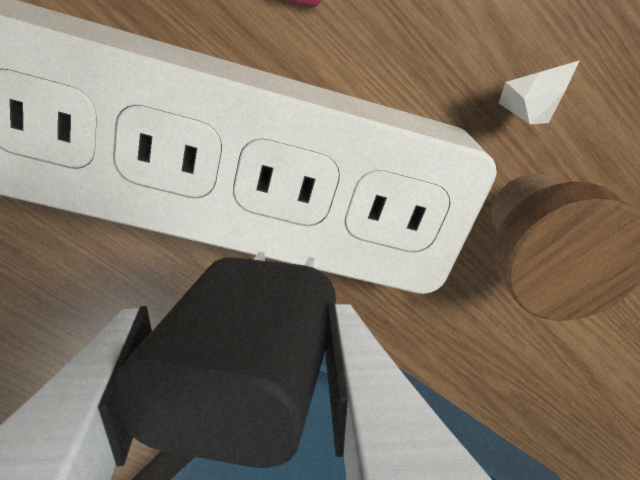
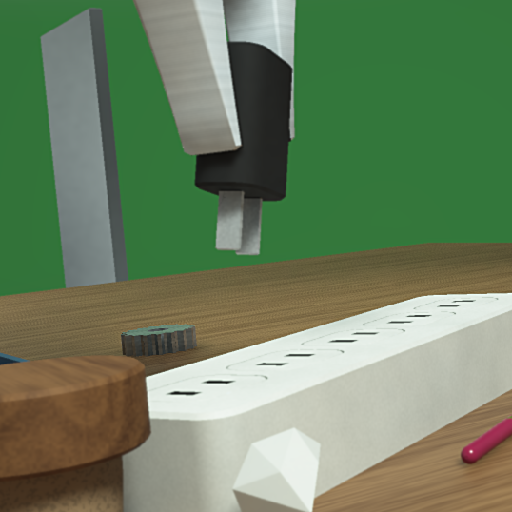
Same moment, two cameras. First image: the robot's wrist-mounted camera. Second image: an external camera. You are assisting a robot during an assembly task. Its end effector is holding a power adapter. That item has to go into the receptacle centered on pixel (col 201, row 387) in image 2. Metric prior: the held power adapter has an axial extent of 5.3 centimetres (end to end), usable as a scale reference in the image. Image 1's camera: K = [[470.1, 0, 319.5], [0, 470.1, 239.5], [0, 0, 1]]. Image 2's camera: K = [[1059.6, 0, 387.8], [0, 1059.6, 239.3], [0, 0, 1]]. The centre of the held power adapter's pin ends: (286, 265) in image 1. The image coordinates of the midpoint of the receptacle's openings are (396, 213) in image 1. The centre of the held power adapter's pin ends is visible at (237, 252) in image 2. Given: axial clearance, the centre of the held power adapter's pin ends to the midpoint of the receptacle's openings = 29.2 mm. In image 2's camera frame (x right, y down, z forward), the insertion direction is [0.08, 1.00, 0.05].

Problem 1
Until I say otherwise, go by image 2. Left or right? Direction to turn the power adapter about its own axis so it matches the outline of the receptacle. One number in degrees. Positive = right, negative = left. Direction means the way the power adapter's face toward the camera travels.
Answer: -14

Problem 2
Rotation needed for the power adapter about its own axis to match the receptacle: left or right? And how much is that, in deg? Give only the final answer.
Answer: Left, 14°

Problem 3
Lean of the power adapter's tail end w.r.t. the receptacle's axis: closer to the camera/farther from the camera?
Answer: Farther

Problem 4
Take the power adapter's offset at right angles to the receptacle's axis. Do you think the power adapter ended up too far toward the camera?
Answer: No

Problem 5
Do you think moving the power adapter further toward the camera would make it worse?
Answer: No
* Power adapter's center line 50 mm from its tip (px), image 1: (209, 407)
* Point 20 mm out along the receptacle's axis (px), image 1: (407, 245)
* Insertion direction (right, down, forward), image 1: [0.00, -0.48, 0.88]
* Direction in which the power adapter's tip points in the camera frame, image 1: [0.18, -0.40, 0.90]
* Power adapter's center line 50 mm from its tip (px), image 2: (248, 66)
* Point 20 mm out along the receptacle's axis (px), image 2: (193, 302)
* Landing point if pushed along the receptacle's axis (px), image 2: (248, 362)
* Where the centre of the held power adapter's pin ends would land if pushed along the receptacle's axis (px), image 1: (292, 214)

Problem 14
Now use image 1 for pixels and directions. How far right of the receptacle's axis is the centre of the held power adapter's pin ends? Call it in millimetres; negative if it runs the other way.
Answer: -31.7

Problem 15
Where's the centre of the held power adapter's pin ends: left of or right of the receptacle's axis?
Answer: Left
